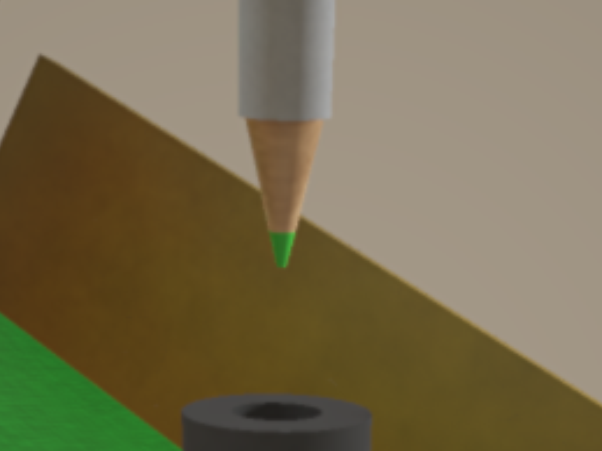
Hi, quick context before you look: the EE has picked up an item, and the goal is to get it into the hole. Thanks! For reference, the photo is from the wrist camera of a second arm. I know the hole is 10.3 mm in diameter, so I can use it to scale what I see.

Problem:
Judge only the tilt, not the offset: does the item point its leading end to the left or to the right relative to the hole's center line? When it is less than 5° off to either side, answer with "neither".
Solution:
neither

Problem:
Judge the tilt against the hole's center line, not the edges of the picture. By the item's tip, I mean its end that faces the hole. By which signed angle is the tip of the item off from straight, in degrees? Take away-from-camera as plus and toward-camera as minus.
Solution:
+9°

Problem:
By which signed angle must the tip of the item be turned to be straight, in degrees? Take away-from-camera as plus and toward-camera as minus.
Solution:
-9°
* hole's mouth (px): (276, 411)
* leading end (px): (281, 266)
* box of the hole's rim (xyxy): [231, 402, 322, 420]
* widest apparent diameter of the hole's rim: 91 px
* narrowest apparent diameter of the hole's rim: 18 px
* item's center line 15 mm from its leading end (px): (284, 120)
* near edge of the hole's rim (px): (276, 420)
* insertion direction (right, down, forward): [-0.02, 0.96, 0.27]
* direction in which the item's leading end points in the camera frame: [-0.02, 0.91, 0.41]
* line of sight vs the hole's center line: 79°
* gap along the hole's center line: 16 mm
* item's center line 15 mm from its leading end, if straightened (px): (284, 120)
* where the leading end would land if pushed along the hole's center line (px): (278, 411)
